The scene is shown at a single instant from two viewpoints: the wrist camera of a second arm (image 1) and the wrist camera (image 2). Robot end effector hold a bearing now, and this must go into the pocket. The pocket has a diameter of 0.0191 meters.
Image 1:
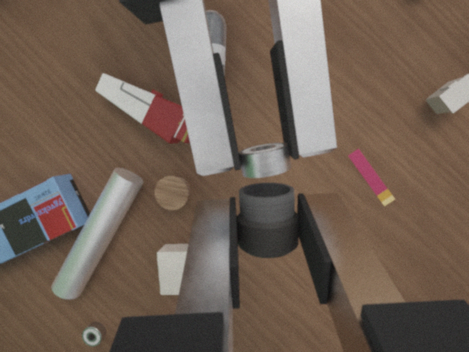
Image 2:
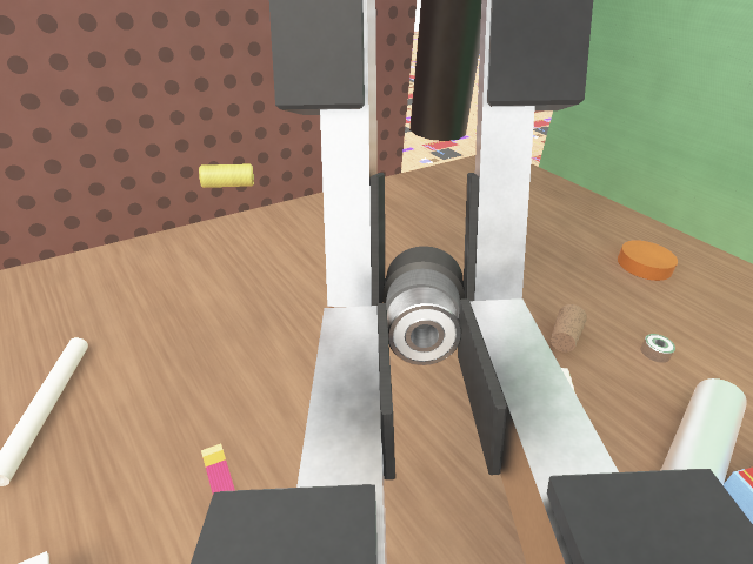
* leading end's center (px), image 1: [266, 170]
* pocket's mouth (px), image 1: [266, 189]
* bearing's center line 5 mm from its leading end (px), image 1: [264, 157]
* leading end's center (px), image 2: [421, 317]
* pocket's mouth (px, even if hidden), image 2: [422, 318]
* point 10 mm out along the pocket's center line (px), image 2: [420, 338]
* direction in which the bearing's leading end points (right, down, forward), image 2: [-0.02, -0.46, 0.89]
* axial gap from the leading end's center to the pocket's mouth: 9.2 mm
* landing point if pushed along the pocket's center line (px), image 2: [422, 300]
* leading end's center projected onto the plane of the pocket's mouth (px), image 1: [267, 194]
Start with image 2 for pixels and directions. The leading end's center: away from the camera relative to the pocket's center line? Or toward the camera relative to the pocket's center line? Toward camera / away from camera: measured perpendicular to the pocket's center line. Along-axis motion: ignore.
toward
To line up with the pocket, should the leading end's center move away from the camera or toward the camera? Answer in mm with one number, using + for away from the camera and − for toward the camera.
6.0
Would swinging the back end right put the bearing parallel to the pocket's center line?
no
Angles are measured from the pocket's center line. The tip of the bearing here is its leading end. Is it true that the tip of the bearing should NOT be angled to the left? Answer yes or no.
yes
